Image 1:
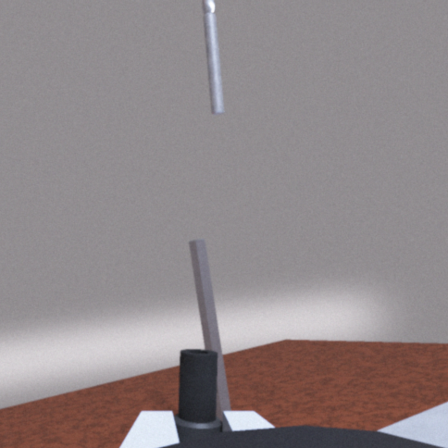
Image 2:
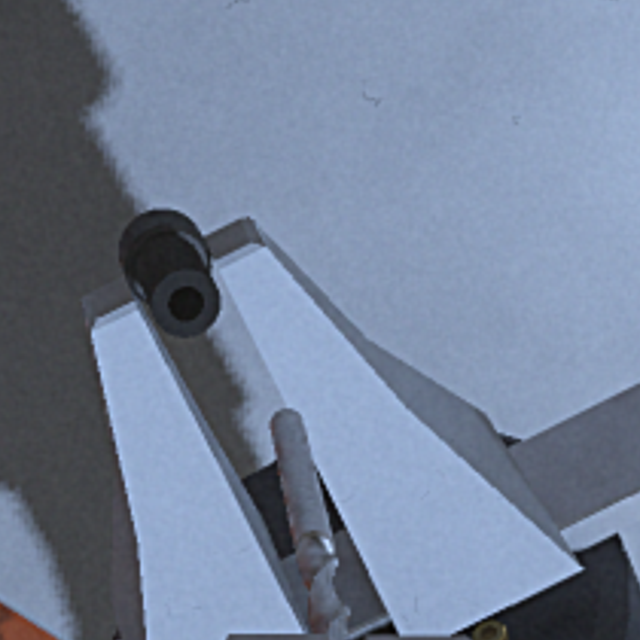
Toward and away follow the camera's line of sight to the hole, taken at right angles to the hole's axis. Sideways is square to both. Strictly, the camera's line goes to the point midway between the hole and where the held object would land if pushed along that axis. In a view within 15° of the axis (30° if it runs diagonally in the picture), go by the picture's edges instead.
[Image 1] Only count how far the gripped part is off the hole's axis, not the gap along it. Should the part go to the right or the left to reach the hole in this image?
The left
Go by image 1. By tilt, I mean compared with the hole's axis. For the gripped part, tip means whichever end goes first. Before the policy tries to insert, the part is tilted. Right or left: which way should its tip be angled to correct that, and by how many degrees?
Left, 6 degrees
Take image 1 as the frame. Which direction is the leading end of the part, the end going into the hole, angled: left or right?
right
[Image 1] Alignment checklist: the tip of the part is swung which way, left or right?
right
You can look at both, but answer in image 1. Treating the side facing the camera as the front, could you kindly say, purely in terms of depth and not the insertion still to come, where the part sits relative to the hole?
Behind it
